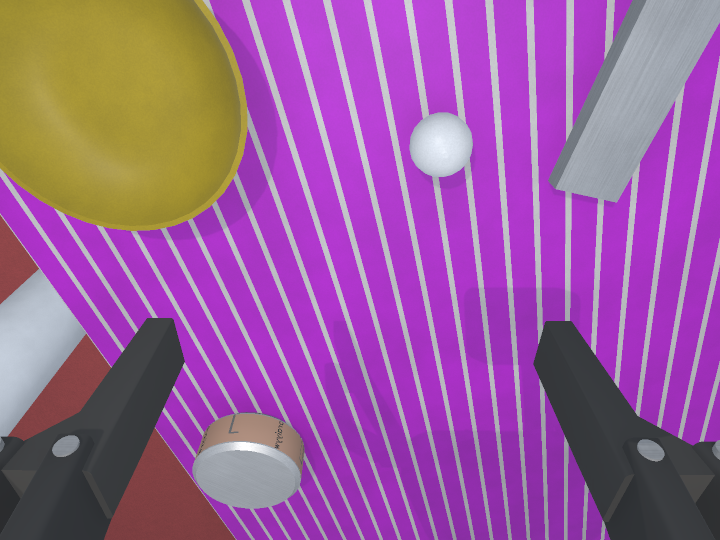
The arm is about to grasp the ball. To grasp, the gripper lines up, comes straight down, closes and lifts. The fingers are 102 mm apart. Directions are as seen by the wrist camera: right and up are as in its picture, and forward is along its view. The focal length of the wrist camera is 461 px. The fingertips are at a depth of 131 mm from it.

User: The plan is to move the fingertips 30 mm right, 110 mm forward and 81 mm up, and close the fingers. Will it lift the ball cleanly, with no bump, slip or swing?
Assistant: Yes

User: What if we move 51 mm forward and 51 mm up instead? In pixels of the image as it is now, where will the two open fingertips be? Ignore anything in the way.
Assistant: (230, 192) and (488, 194)

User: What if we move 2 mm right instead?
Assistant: (187, 340) and (546, 343)

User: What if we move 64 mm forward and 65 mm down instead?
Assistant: (238, 472) and (480, 473)

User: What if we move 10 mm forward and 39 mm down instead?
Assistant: (191, 464) and (526, 466)

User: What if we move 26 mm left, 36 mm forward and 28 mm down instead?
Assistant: (146, 402) and (428, 404)

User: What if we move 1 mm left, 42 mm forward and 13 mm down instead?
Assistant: (220, 357) and (492, 359)

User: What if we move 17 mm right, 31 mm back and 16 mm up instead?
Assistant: (201, 288) and (674, 292)

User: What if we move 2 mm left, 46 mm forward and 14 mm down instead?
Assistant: (221, 358) and (487, 359)
